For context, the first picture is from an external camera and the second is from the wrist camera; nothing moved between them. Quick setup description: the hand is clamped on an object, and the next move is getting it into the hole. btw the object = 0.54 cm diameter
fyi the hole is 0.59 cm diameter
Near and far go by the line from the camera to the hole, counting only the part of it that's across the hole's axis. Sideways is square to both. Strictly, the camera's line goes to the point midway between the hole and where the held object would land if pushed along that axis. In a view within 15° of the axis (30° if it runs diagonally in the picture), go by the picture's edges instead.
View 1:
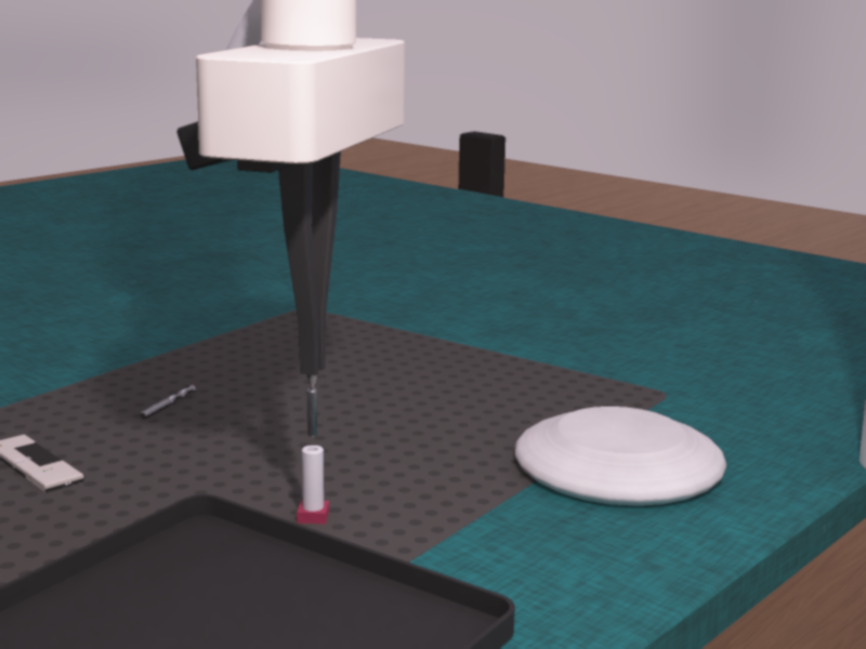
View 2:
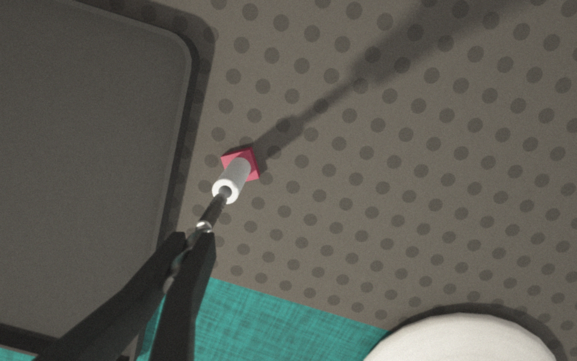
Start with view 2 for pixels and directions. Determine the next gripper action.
It's lined up and straight, so push it straight in.
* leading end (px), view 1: (312, 435)
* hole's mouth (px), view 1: (312, 449)
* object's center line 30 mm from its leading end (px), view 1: (311, 382)
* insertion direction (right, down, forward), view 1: [-0.02, 0.95, 0.30]
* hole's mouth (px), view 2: (225, 191)
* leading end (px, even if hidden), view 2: (220, 199)
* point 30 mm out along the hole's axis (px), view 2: (206, 223)
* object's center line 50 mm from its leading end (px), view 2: (179, 267)
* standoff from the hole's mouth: 7.9 mm
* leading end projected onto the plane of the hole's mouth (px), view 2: (225, 191)
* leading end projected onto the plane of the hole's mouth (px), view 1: (312, 449)
